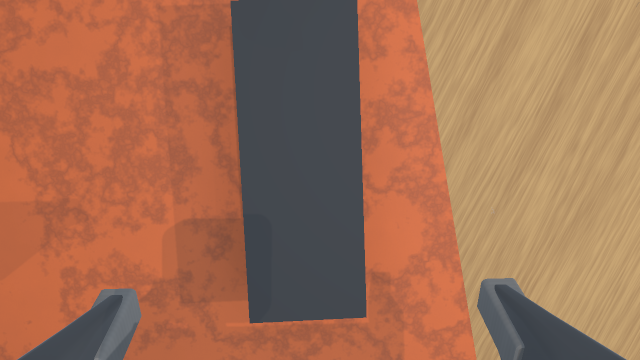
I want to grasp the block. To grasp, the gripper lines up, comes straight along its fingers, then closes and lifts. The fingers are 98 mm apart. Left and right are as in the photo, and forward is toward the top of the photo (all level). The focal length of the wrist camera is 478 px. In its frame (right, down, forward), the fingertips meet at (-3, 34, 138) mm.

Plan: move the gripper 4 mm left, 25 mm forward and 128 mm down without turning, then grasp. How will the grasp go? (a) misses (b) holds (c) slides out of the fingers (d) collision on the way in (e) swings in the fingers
b
